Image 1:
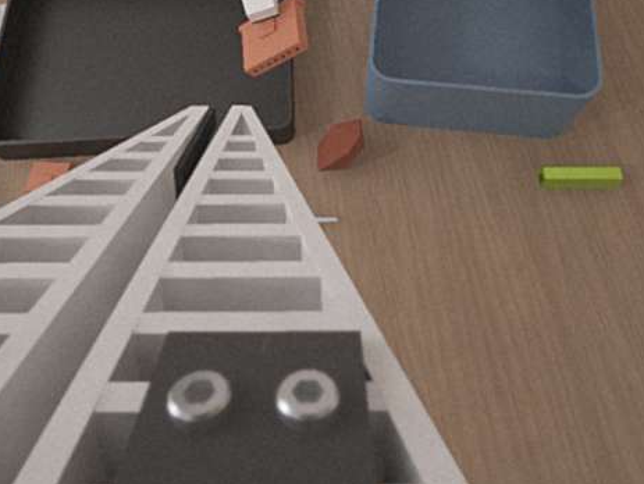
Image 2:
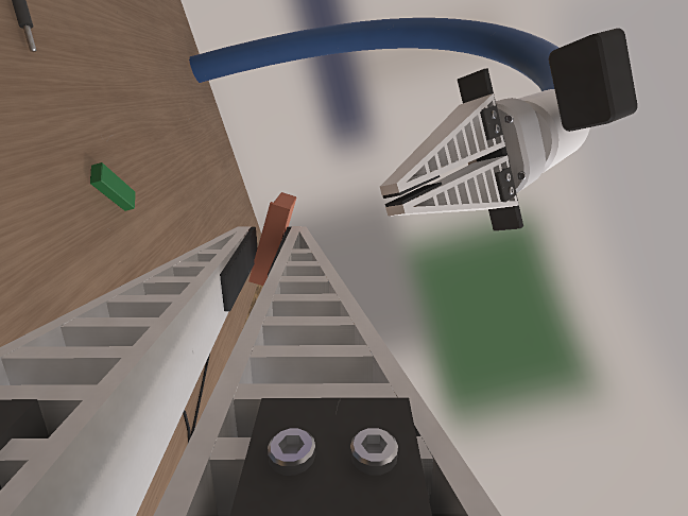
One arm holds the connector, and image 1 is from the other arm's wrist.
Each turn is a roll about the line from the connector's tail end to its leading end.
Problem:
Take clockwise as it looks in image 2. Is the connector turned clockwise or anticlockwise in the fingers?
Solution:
Clockwise
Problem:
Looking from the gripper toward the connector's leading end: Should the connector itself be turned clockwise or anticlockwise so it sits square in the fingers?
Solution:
Anticlockwise
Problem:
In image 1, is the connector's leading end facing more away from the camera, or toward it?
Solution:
Toward
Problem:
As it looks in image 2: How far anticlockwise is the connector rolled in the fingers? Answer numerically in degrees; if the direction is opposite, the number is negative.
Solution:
-18
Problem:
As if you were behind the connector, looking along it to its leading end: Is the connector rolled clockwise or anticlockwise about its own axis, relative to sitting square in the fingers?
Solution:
Clockwise
